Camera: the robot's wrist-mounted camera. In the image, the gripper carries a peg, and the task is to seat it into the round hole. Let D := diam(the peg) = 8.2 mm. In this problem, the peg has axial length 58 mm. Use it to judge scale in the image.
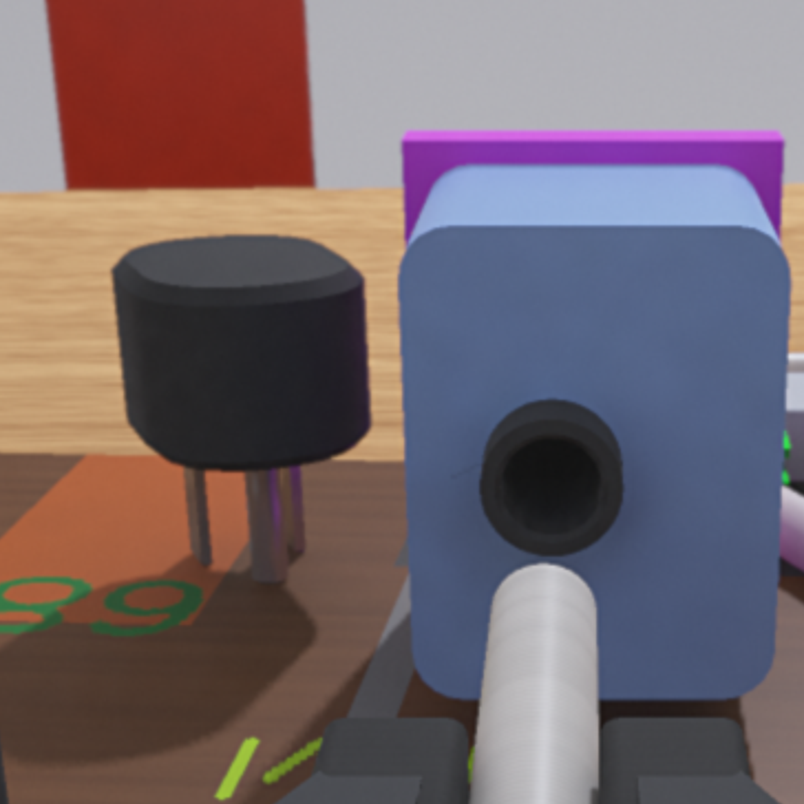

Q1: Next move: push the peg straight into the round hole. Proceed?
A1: No. Shift the peg 1.7 mm farther from the camera. Then guide it straight in.
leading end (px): (543,613)
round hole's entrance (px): (551,489)
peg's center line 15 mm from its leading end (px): (539,694)
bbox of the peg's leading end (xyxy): [491, 565, 595, 661]
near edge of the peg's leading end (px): (546,564)
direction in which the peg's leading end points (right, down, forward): [0.00, -0.41, 0.91]

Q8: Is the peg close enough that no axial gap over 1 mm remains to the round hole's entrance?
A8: no
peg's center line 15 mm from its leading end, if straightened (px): (539,693)
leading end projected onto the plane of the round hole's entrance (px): (551,472)
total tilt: 0°
